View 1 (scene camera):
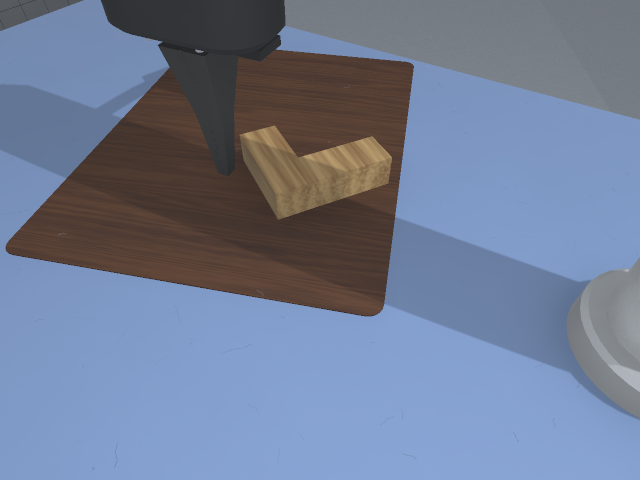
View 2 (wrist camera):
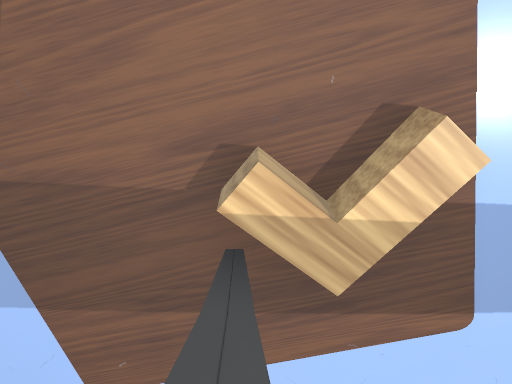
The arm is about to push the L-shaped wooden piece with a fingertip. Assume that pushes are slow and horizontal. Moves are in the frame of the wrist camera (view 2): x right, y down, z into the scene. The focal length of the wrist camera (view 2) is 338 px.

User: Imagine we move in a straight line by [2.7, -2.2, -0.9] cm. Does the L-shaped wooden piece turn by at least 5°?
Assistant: Yes.

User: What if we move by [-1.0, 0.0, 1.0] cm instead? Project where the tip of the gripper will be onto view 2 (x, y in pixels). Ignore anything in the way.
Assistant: [217, 251]
